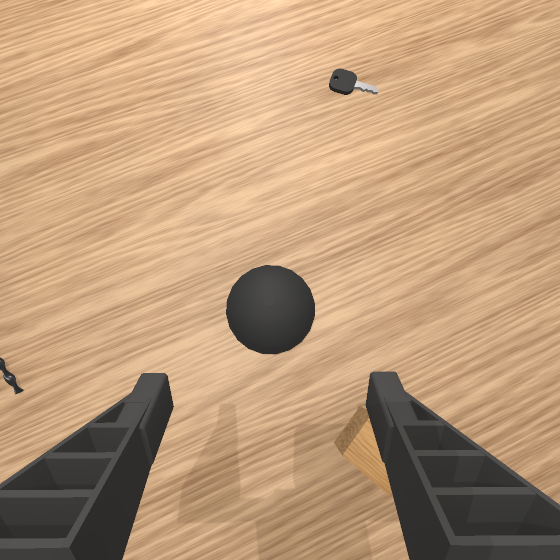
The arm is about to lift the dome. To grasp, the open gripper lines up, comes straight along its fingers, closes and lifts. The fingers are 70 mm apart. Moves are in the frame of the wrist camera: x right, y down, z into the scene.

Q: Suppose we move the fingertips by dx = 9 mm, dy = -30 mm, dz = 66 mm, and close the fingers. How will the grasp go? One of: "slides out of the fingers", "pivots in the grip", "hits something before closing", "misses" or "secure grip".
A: misses
